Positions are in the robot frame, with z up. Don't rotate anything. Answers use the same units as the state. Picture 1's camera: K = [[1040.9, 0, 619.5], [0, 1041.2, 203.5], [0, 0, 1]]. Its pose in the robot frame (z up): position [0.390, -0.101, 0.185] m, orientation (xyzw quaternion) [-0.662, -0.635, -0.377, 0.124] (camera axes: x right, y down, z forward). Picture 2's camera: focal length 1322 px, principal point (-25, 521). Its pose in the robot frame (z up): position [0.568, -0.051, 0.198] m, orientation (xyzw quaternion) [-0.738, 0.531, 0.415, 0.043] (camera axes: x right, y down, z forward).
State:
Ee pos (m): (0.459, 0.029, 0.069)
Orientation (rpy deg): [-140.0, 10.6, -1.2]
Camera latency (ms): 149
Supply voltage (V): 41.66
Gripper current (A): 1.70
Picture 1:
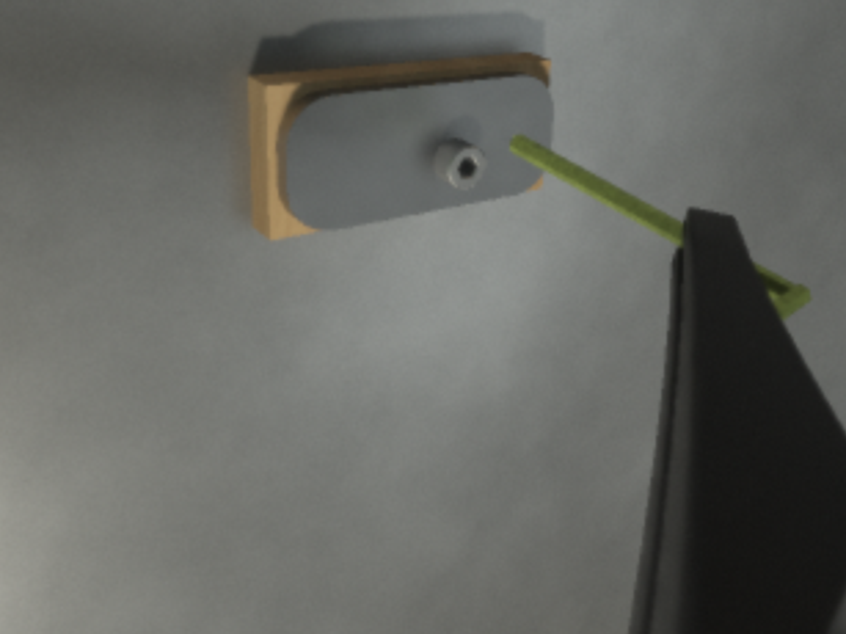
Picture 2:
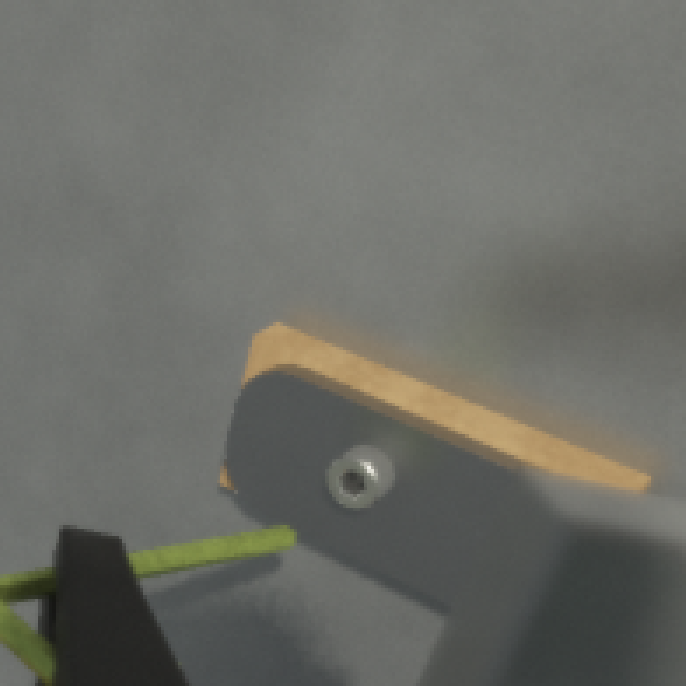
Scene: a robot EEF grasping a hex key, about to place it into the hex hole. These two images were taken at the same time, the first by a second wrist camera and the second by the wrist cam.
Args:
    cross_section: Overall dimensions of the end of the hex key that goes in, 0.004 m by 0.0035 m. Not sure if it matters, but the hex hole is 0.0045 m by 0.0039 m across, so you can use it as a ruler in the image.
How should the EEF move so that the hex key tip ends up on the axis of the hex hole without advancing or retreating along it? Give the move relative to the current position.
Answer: (0.008, -0.004, 0.000)

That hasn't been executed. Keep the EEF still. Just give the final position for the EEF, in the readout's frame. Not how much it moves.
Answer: (0.459, 0.029, 0.069)
